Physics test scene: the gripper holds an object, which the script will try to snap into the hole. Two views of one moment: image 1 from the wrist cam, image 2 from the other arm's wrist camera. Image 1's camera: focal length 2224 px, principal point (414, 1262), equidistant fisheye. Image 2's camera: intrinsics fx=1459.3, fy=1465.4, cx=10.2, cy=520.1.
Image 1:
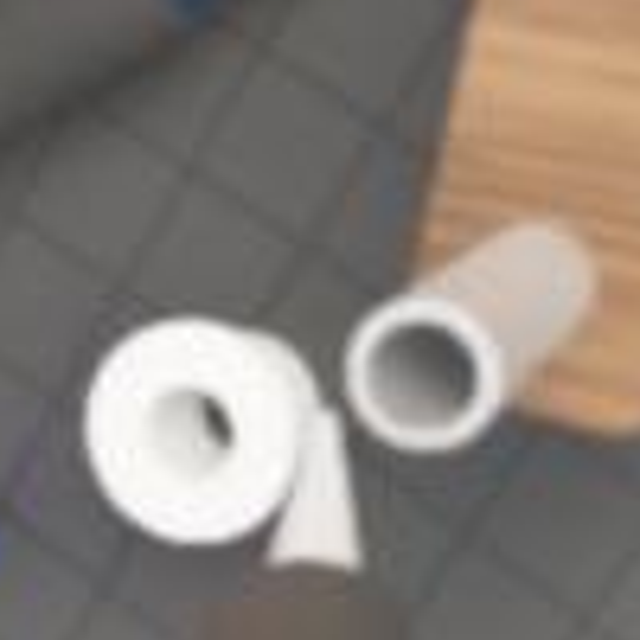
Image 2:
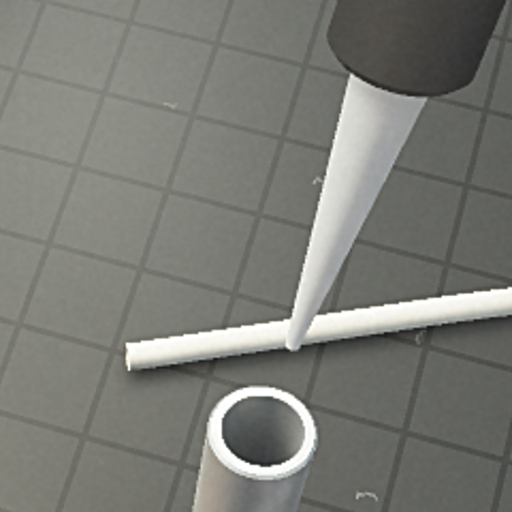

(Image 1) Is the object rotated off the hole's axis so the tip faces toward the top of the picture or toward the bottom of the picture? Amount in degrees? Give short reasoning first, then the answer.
Tip at (325, 420)
20 mm back along its center line: (315, 549)
If it were straight, that would be at (246, 483)
The difference has a component of 67.5 px toward the bottom of the picture
At about 14.62 px/mm, that's 67.5 / 14.62 = 4.6 mm
Its rear end leans asin(4.6 / 20) = 13° that way, so its tip points toward the top of the picture
Answer: 13° up
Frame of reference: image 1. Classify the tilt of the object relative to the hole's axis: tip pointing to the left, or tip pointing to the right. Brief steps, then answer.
Tip at (325, 420)
20 mm back along its center line: (315, 549)
If it were straight, that would be at (246, 483)
The difference has a component of 63.1 px to the right
At about 14.82 px/mm, that's 63.1 / 14.82 = 4.3 mm
Its rear end leans asin(4.3 / 20) = 12° that way, so its tip points to the left
Answer: left
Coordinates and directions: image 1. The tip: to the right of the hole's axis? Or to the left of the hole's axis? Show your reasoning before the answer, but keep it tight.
Tip at (325, 420), hole at (422, 376)
Gap along the axis ≈ 20.7 mm
Pushed straight in, it lands at (390, 368)
Its miss has a component of 31.7 px to the left
Scale that way ≈ 12.05 px/mm
Offset = 31.7 / 12.05 = 2.6 mm
Answer: left
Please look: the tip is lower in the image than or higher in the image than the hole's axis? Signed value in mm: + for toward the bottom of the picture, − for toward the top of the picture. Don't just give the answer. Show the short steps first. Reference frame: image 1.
Tip at (325, 420), hole at (422, 376)
Gap along the axis ≈ 20.7 mm
Pushed straight in, it lands at (390, 368)
Its miss has a component of 6.0 px toward the top of the picture
Scale that way ≈ 11.81 px/mm
Offset = 6.0 / 11.81 = 0.5 mm
Answer: -0.5
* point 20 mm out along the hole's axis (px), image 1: (362, 426)
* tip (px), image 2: (292, 345)
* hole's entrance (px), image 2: (262, 430)
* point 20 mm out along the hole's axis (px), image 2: (287, 328)
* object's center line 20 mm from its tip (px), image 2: (354, 178)
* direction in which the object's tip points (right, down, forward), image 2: [-0.15, 0.68, 0.72]
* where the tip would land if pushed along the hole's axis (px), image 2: (266, 450)
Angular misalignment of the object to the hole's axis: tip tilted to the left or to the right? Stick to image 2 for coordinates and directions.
left
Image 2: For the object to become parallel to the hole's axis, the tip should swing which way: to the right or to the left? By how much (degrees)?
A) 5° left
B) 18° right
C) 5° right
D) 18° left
C
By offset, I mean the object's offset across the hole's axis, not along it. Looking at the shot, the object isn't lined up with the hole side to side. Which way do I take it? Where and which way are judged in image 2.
Left
